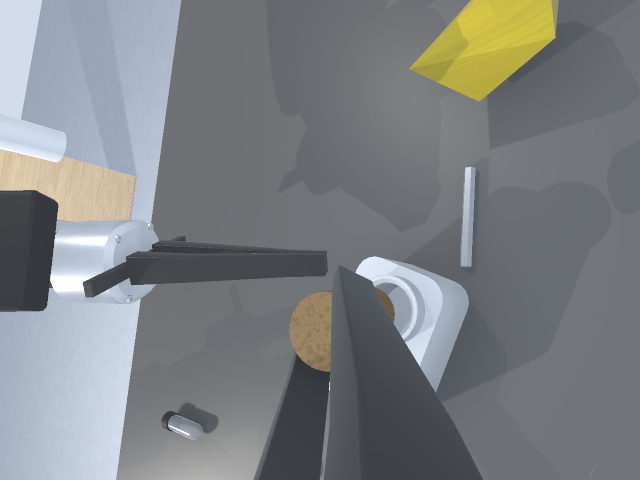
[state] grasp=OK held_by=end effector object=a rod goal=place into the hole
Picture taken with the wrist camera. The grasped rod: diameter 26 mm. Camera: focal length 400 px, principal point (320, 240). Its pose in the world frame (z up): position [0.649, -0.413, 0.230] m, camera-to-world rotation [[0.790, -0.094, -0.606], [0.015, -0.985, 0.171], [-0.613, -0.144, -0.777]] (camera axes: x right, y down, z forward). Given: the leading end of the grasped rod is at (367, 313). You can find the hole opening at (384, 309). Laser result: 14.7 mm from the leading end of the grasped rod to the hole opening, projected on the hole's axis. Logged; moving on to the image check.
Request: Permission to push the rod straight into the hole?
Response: Not yet. Tilt the rod's back end 5° up in the image and 18° farther from the camera, pivoting on its tip. Move the rod 2.1 mm up in the image and 1.3 mm closer to the camera. Then guide it straight in.
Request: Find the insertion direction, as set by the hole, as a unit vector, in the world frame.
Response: [0.00, 0.00, -1.00]
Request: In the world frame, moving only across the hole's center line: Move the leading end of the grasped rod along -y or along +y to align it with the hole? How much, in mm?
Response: +y, 2.1 mm
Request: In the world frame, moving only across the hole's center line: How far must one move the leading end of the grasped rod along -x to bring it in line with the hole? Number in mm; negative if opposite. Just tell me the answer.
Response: -1.3
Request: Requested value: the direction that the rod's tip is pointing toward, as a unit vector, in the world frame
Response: [-0.31, 0.09, -0.95]
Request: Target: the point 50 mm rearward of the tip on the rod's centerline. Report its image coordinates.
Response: (336, 326)
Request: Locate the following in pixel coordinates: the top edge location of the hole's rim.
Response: (384, 282)
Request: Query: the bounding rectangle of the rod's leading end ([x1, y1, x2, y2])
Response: [341, 286, 394, 341]
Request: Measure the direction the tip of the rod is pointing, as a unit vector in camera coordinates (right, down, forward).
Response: [0.34, 0.08, 0.94]
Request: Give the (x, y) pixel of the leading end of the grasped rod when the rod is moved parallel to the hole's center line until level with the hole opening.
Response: (382, 313)
